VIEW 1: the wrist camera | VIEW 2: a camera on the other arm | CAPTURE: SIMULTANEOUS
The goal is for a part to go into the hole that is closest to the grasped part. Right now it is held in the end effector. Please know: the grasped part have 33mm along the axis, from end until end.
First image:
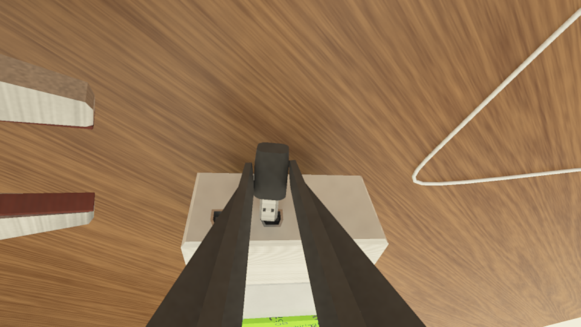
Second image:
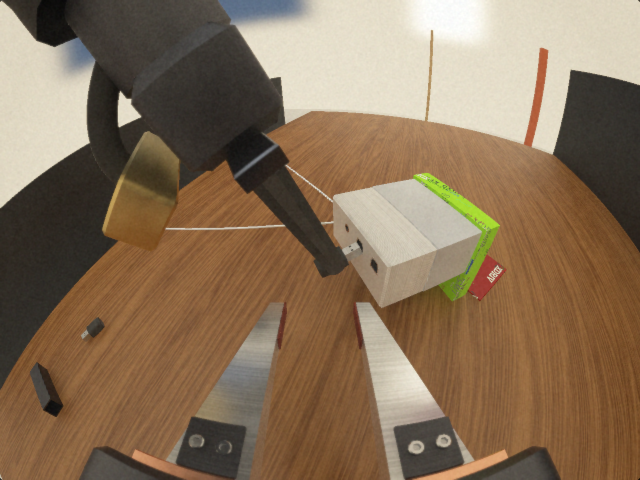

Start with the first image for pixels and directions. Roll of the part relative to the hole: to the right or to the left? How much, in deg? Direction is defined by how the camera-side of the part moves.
left, 7°

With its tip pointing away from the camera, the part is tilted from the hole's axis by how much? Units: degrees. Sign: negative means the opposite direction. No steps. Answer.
-18

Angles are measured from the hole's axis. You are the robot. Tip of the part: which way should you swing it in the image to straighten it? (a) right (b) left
b
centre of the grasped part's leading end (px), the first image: (268, 216)
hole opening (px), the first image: (271, 217)
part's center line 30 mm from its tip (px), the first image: (272, 154)
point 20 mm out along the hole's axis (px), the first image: (275, 188)
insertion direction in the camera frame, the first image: [-0.11, 0.73, 0.68]
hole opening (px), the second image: (359, 245)
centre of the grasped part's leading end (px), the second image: (359, 247)
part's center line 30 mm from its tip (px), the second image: (321, 267)
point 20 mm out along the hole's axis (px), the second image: (333, 252)
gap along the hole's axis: 1.3 mm
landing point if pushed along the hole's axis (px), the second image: (360, 246)
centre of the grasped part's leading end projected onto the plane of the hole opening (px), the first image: (268, 217)

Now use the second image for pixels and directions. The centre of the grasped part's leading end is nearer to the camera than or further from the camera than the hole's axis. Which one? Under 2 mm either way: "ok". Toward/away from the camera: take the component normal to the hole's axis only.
ok

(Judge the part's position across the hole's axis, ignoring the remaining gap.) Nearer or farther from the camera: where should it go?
farther
